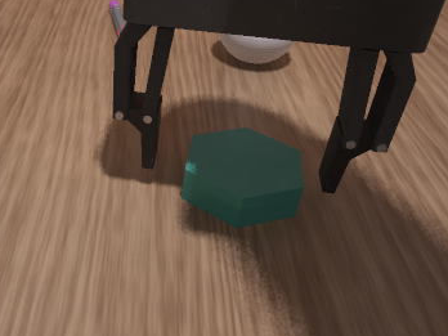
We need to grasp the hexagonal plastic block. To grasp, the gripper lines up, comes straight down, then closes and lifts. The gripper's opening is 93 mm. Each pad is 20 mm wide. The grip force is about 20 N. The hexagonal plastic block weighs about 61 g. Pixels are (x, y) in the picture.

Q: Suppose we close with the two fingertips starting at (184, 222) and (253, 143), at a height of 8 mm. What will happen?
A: It's held firmly, and lifts cleanly.
